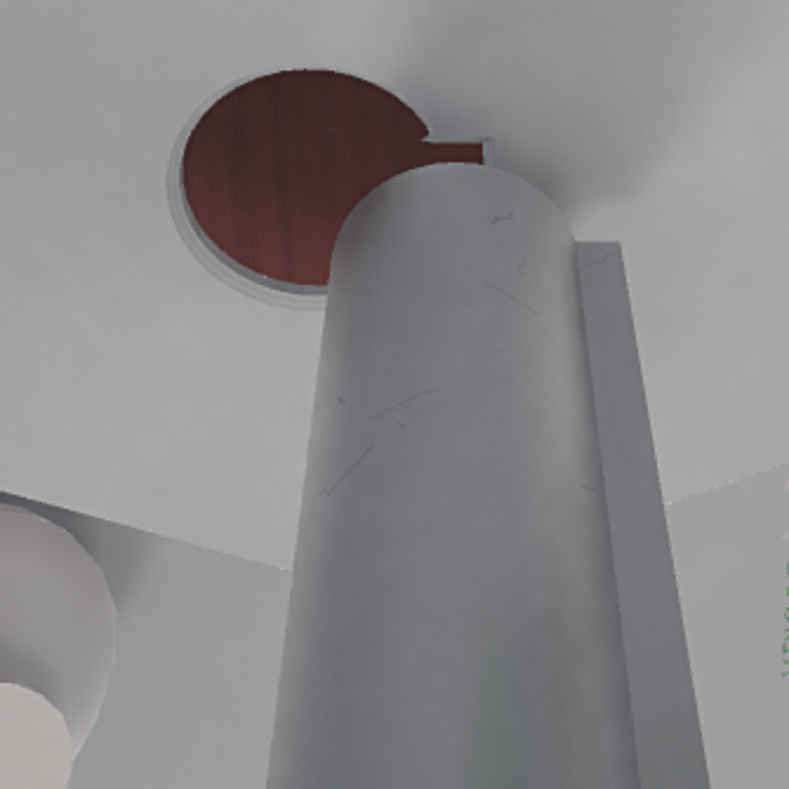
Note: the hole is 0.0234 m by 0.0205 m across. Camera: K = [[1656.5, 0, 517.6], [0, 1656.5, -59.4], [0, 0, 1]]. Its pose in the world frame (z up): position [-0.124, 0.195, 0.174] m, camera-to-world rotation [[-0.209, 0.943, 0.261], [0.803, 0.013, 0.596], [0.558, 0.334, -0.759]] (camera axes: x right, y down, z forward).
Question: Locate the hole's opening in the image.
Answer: (312, 192)
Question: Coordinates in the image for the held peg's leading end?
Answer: (455, 262)
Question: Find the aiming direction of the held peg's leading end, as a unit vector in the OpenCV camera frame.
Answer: [-0.03, -0.38, 0.92]
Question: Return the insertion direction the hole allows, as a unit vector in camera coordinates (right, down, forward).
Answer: [-0.03, -0.41, 0.91]
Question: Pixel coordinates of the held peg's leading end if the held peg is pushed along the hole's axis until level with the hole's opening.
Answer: (456, 207)
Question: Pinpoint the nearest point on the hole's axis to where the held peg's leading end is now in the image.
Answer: (303, 246)
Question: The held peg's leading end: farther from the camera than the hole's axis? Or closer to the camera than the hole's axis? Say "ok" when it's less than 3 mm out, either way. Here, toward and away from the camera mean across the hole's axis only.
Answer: ok
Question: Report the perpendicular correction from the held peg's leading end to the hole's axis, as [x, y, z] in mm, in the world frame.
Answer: [0.8, -9.4, -5.9]
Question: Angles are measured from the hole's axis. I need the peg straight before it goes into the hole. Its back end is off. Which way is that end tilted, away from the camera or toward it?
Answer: Toward the camera.
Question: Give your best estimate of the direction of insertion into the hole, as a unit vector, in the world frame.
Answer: [-0.14, 0.52, -0.84]
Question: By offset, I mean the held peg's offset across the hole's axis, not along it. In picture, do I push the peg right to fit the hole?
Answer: No
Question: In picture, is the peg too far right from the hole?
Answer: Yes
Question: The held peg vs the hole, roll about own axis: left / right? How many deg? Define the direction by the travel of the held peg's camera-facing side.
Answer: 1 degree right
